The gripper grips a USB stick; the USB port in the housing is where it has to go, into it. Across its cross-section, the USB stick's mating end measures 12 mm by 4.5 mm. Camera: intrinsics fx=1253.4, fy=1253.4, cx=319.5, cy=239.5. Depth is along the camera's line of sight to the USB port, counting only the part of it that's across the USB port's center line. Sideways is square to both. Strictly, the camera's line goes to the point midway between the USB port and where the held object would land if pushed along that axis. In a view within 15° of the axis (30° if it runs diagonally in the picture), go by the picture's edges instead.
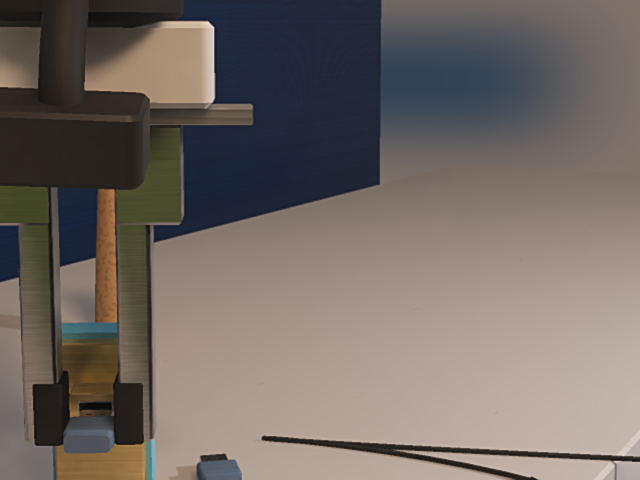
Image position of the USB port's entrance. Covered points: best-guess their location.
(95, 408)
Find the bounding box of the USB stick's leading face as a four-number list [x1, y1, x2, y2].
[81, 409, 113, 421]
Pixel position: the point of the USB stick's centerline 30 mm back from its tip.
(87, 441)
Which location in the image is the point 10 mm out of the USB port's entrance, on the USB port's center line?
(92, 416)
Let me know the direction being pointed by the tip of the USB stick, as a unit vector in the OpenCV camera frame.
[-0.06, -0.17, 0.98]
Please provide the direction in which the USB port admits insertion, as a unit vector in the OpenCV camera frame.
[-0.06, -0.17, 0.98]
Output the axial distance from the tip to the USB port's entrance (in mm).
5.9 mm
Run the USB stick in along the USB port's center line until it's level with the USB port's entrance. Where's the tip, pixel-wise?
(99, 410)
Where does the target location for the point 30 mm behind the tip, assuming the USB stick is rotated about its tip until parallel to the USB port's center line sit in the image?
(87, 441)
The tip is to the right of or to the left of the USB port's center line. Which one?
Right
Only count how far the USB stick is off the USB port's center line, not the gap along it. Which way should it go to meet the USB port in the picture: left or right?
Left
